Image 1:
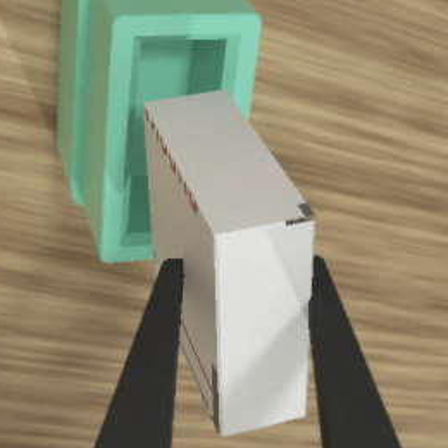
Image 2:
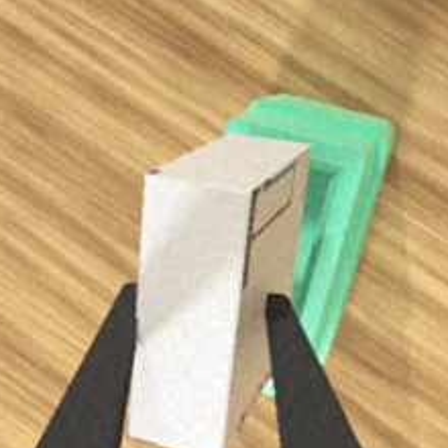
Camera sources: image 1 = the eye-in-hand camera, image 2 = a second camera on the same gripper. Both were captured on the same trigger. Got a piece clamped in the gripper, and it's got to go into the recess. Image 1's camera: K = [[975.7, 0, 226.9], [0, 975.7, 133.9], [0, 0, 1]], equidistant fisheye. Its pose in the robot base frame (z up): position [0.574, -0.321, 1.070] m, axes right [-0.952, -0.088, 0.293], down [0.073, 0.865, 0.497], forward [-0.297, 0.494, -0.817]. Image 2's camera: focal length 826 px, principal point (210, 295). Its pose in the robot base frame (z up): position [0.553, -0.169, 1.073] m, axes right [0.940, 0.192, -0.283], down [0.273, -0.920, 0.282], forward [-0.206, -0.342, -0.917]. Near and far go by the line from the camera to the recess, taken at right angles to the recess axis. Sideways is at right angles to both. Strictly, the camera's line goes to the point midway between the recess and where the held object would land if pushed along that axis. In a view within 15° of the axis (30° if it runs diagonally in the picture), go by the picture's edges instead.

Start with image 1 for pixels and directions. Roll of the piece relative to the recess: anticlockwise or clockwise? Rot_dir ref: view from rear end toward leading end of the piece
anticlockwise
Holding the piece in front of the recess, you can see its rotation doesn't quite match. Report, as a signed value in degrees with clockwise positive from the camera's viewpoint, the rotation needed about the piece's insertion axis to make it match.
+7 degrees
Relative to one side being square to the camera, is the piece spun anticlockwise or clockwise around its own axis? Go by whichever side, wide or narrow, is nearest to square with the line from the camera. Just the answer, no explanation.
clockwise
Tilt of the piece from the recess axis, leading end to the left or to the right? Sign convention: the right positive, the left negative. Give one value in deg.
-1
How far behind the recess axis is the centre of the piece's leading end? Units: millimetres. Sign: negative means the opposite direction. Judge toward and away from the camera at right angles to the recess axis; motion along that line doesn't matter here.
+6
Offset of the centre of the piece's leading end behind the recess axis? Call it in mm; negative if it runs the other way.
+6
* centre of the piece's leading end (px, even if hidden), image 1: (188, 192)
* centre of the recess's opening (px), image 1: (177, 145)
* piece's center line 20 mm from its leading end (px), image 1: (218, 249)
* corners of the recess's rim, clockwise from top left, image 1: (143, 45), (230, 43), (207, 232), (129, 239)
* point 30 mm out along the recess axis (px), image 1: (220, 231)
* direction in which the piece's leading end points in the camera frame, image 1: [-0.31, -0.47, 0.83]
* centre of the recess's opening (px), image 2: (263, 265)
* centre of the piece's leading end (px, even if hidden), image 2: (258, 247)
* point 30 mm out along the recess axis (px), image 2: (225, 307)
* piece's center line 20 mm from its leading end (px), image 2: (230, 276)
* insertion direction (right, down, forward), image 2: [0.28, -0.28, 0.92]
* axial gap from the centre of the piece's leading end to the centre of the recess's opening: 8 mm
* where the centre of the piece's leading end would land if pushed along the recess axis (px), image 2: (267, 238)
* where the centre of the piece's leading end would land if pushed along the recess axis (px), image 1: (177, 170)
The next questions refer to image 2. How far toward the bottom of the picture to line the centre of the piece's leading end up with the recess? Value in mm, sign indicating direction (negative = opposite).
+6
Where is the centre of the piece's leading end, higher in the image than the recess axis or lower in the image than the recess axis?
higher
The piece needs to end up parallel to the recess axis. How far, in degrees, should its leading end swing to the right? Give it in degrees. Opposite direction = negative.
-1
